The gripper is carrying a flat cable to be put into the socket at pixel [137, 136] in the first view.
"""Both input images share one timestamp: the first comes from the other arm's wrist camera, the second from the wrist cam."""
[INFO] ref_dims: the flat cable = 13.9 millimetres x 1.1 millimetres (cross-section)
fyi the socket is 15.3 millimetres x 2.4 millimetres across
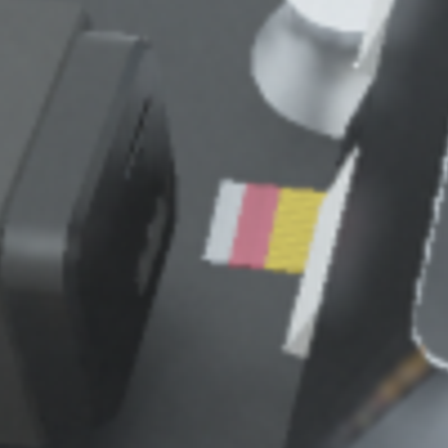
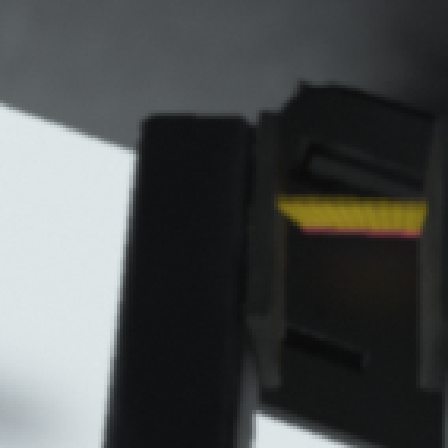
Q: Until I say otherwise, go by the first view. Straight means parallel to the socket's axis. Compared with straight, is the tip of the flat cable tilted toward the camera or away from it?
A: The tip is tilted 3° away from the camera.

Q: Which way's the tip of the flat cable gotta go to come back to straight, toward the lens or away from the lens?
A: Toward

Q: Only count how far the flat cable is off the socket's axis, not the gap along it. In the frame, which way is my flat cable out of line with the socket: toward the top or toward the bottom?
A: bottom

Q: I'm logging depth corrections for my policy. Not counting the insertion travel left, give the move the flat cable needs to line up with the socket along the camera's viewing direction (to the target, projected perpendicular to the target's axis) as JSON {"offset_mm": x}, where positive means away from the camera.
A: {"offset_mm": -11}
